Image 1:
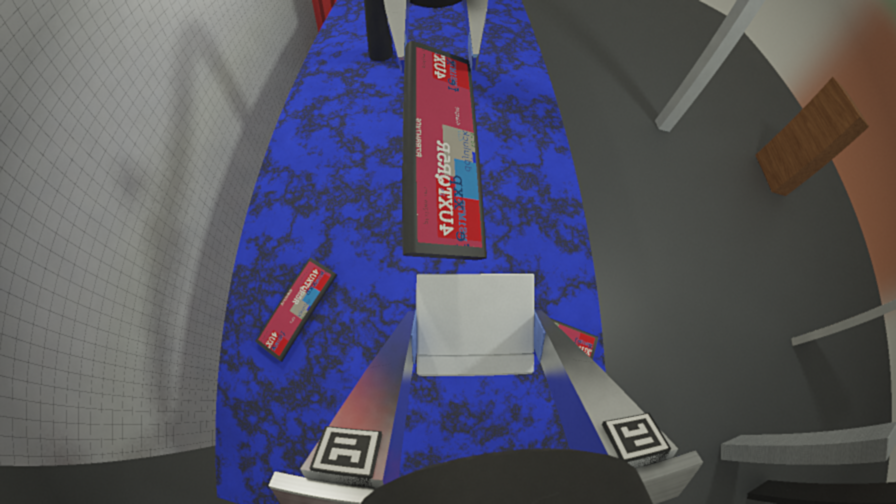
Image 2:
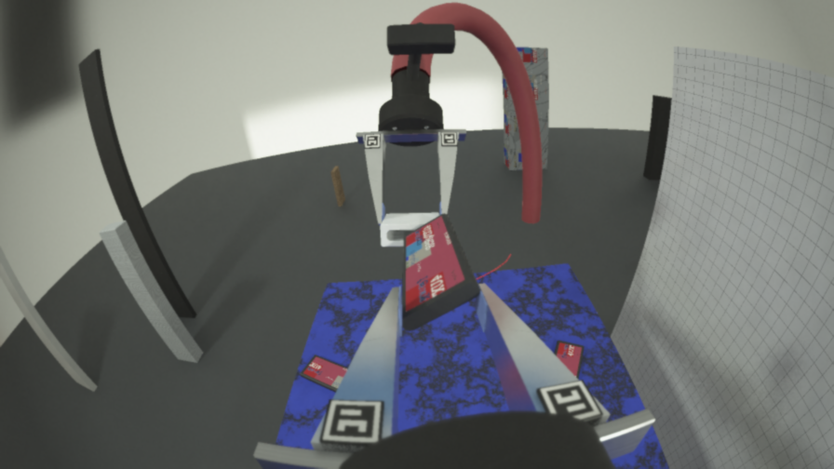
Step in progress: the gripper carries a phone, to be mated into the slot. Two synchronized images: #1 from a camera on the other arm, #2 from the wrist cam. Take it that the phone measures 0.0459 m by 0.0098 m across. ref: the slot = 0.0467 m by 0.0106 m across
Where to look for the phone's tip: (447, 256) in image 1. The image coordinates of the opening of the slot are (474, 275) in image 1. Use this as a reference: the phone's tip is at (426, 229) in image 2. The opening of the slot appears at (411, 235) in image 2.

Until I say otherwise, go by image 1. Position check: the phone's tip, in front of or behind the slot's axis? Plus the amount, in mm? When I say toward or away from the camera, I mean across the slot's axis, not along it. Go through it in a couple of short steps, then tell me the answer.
Image 1: tip at (447, 256), slot at (474, 275)
Image 2: tip at (426, 229), slot at (411, 235)
Let g be the gap along the axis, d the offset away from image 1's camera, and s the offset to the right in image 1
s ≈ -13.8 mm
In image 1 it looks 9.4 mm out along the axis: 1.0 g - 0.06 d = 9.4
In image 2 it looks -7.2 mm out along the axis: 0.28 g + 0.96 d + 0.11 s = -7.2
Solving: g = 8.9 mm, d = -8.5 mm
Answer: In front, 8.5 mm
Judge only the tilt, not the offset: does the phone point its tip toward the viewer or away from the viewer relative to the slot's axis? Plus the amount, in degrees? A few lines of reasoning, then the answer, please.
Tip at (447, 256)
50 mm back along its center line: (443, 164)
If it were straight, that would be at (447, 162)
The difference has a component of 2.1 px away from the viewer
At about 0.73 px/mm, that's 2.1 / 0.73 = 2.9 mm
Its tail end leans asin(2.9 / 50) = 3° that way, so its tip points toward the viewer
Answer: Toward, 3°
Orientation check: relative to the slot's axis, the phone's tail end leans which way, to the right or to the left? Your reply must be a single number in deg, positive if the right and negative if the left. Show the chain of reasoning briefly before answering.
Tip at (447, 256)
50 mm back along its center line: (443, 164)
If it were straight, that would be at (447, 162)
The difference has a component of 4.1 px to the left
At about 1.89 px/mm, that's 4.1 / 1.89 = 2.2 mm
Its tail end leans asin(2.2 / 50) = 3° that way, so its tip points to the right
Answer: -3
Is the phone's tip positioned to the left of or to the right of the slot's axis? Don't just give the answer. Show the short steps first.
Tip at (447, 256), slot at (474, 275)
Gap along the axis ≈ 8.8 mm
Pushed straight in, it lands at (447, 274)
Its miss has a component of 27.5 px to the left
Scale that way ≈ 1.99 px/mm
Offset = 27.5 / 1.99 = 13.8 mm
Answer: Left
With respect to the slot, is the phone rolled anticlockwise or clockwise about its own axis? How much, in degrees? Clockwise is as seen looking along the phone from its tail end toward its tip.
Anticlockwise, 30°
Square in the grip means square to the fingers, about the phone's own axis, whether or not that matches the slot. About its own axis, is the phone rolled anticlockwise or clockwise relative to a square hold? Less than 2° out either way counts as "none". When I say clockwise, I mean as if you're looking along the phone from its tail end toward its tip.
Anticlockwise
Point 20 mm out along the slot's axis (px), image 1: (474, 237)
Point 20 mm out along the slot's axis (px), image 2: (410, 241)
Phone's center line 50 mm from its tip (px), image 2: (430, 249)
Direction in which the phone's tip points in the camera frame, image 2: [-0.03, -0.33, 0.95]
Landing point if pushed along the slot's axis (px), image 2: (426, 226)
